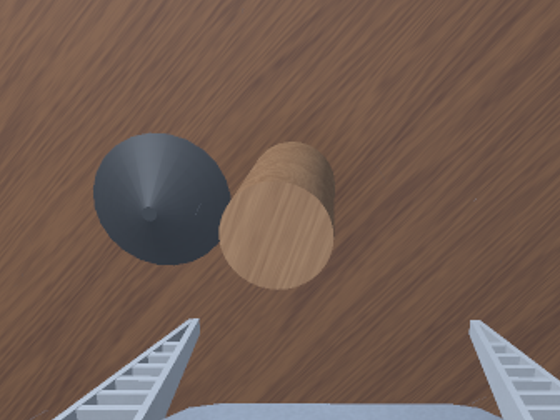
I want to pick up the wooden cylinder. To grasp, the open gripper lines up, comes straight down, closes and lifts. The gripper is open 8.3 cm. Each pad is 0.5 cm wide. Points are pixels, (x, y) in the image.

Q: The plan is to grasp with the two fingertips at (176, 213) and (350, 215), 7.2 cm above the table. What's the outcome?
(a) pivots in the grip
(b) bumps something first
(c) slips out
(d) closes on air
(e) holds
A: e
